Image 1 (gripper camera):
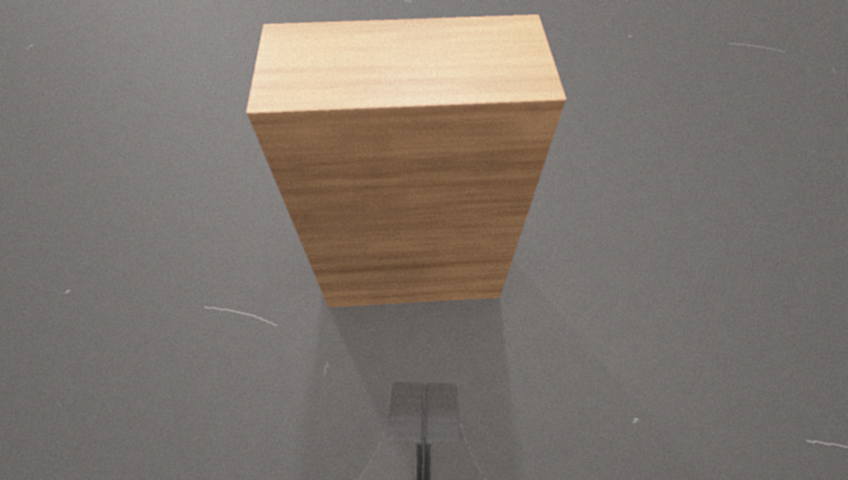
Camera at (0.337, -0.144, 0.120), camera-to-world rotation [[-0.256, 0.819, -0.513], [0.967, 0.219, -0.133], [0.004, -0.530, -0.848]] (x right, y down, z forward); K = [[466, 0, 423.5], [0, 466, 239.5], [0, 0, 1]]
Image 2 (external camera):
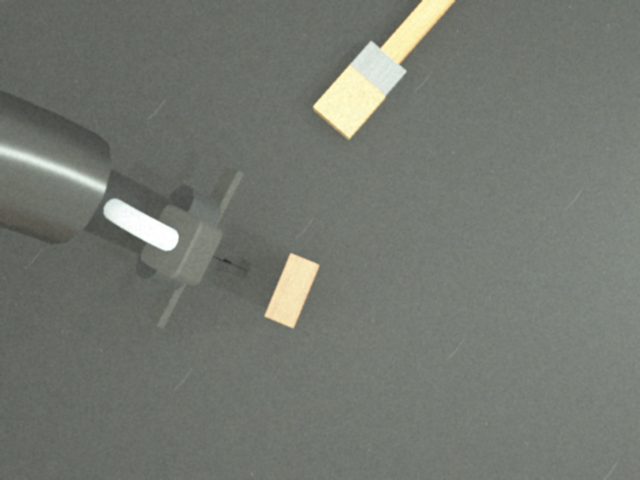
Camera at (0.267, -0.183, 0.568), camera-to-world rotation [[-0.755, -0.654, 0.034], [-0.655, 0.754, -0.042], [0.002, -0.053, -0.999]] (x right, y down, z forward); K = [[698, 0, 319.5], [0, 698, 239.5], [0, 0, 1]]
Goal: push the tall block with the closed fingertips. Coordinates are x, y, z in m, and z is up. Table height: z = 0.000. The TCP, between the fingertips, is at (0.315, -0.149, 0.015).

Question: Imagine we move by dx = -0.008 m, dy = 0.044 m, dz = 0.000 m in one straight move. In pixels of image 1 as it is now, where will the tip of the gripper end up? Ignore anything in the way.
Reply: (632, 425)

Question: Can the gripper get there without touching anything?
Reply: Yes
